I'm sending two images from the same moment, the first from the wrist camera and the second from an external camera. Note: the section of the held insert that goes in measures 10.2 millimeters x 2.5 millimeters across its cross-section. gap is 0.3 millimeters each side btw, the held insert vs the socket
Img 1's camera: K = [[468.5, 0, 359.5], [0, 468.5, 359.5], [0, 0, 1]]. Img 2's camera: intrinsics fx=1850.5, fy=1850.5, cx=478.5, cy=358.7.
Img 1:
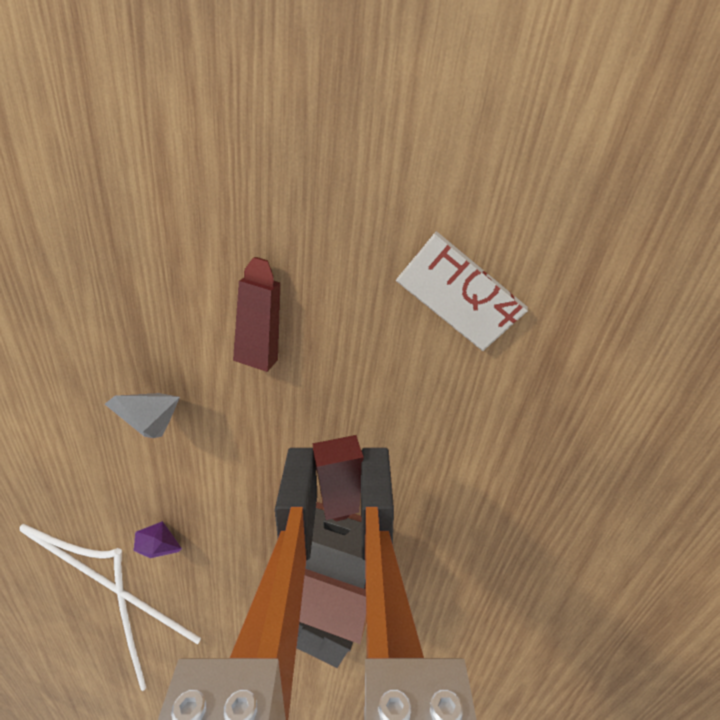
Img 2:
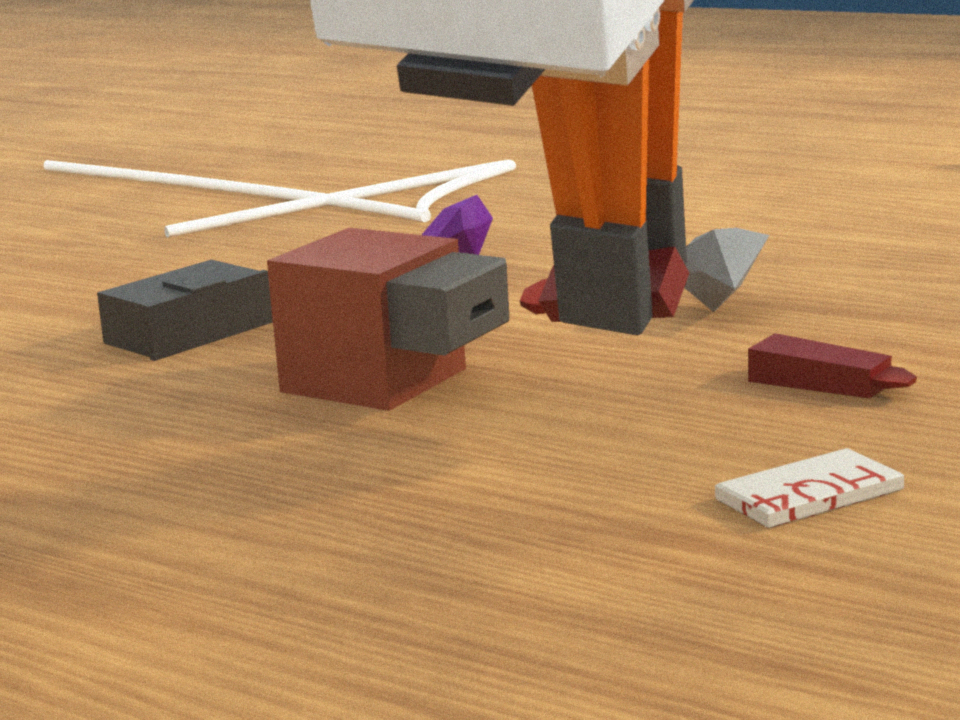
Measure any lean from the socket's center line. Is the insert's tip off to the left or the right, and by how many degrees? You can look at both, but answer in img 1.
The right, 5°
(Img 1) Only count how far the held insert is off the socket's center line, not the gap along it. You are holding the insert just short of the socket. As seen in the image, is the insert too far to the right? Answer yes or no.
Yes
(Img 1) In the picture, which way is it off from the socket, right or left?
right
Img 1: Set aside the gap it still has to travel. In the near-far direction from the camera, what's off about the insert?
It's too near the camera.
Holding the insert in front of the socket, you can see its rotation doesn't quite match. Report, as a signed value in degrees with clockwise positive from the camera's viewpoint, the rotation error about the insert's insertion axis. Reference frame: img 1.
-32 degrees
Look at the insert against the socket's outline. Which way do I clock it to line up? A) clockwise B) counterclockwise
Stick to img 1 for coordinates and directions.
A
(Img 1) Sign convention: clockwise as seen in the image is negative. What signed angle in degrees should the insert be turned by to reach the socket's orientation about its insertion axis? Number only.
-32
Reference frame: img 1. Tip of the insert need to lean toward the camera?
Yes
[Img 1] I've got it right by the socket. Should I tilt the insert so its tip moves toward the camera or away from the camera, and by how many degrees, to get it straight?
Tip toward the camera, 10°
